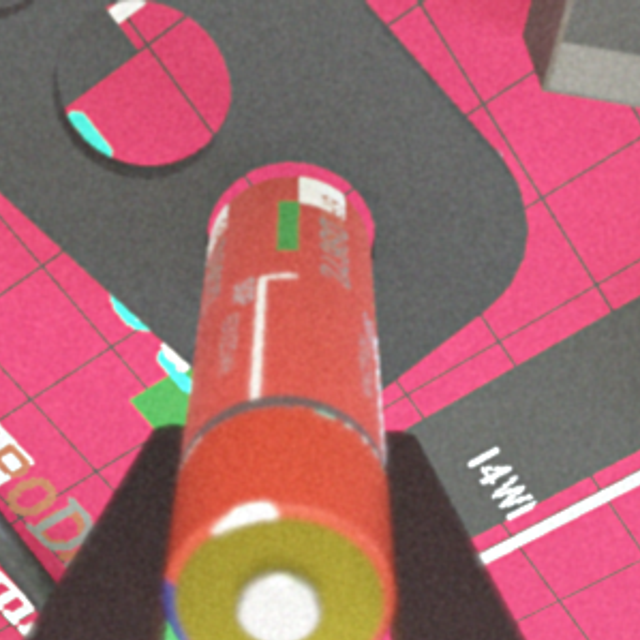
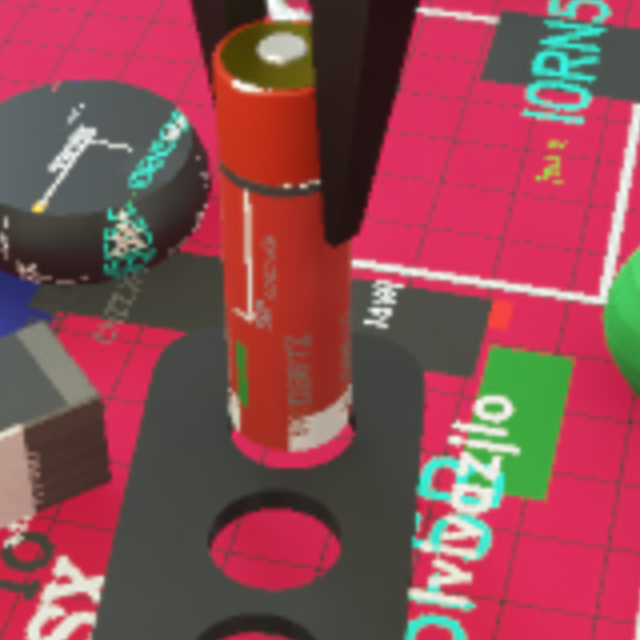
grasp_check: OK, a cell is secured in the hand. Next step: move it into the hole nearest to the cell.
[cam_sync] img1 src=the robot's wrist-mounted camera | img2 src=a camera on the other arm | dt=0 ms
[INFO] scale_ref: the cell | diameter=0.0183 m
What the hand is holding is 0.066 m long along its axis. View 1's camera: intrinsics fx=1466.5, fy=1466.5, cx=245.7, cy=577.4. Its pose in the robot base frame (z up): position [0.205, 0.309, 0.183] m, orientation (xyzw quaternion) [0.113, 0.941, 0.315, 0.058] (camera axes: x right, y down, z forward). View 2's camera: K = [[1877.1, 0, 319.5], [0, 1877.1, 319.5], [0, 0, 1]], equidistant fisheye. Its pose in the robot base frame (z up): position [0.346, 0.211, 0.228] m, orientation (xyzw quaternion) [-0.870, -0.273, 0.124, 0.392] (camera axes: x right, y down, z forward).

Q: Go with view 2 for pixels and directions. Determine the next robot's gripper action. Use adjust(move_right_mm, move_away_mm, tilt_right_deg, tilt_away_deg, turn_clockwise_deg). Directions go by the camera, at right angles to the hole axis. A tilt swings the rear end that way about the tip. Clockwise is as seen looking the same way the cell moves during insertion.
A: adjust(0.3, 0.4, 0, 0, 0)
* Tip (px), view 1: x=289, y=252
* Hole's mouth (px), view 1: x=290, y=244
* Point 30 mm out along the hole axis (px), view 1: x=286, y=371
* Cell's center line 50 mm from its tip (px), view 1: x=282, y=497
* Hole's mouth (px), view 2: x=292, y=423
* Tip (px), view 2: x=290, y=410
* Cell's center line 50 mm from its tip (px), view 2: x=284, y=146
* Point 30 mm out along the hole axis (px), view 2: x=290, y=274
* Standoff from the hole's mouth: 3.2 mm
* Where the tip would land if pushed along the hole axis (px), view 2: x=290, y=425
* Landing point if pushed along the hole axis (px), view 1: x=289, y=240

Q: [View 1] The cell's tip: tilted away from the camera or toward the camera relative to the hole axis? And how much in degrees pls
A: 0 deg
